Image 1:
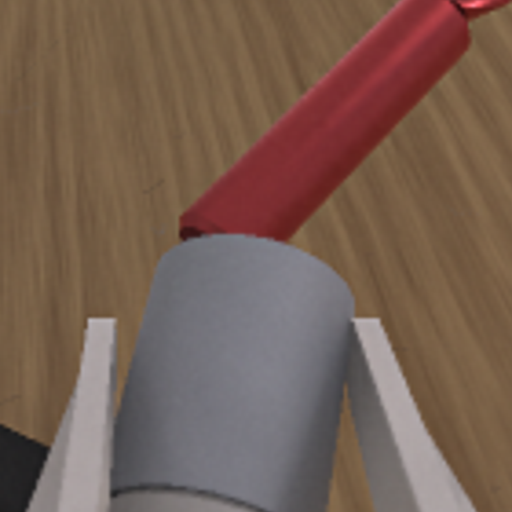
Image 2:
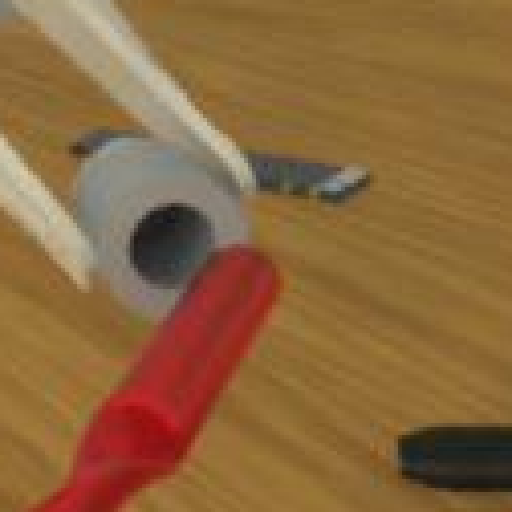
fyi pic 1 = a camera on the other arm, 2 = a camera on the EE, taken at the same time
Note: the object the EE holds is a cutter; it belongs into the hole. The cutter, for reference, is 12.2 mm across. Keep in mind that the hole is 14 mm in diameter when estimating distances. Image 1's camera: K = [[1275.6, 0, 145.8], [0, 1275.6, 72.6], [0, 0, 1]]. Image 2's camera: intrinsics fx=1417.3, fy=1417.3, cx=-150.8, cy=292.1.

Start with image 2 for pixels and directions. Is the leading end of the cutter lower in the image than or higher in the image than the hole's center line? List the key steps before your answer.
Leading end at [243, 278], hole at [172, 246]
Gap along the axis ≈ 8.9 mm
Pushed straight in, it lands at [229, 264]
Its miss has a component of 17.4 px down in the image
Scale that way ≈ 6.07 px/mm
Offset = 17.4 / 6.07 = 2.9 mm
Answer: Lower
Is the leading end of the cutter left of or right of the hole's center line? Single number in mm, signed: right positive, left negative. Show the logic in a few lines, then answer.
Leading end at [243, 278], hole at [172, 246]
Gap along the axis ≈ 8.9 mm
Pushed straight in, it lands at [229, 264]
Its miss has a component of 58.2 px right
Scale that way ≈ 6.26 px/mm
Offset = 58.2 / 6.26 = 9.3 mm
Answer: 9.3
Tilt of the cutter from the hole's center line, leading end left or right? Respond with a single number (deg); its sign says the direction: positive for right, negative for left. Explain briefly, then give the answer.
Leading end at [243, 278]
50 mm back along its center line: [144, 429]
If it were straight, that would be at [347, 384]
The difference has a component of 185.7 px left
At about 8.14 px/mm, that's 185.7 / 8.14 = 22.8 mm
Its tail end leans asin(22.8 / 50) = 27° that way, so its leading end points right
Answer: 27
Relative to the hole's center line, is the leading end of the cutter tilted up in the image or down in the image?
Up
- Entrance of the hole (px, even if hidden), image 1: [253, 295]
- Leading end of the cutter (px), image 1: [208, 255]
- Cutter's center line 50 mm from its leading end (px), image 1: [428, 30]
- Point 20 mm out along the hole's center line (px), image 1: [279, 165]
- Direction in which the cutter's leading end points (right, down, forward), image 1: [-0.67, 0.59, -0.45]
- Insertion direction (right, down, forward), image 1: [-0.22, 0.72, -0.65]
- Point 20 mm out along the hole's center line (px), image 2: [200, 278]
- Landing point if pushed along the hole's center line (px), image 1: [194, 313]
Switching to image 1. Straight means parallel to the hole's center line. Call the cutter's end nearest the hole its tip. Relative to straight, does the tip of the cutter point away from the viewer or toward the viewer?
away
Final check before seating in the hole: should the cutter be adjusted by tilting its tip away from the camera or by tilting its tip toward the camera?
It should be adjusted by tilting its tip 6° toward the camera.
